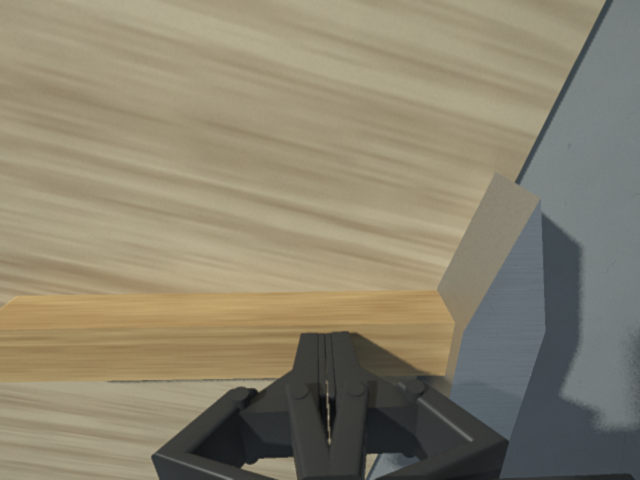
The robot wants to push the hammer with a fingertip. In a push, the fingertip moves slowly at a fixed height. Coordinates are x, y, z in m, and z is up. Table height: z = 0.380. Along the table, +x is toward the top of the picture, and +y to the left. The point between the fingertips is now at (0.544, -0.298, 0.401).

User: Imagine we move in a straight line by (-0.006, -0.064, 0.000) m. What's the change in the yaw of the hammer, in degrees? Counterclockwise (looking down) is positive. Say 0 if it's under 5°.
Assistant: 0
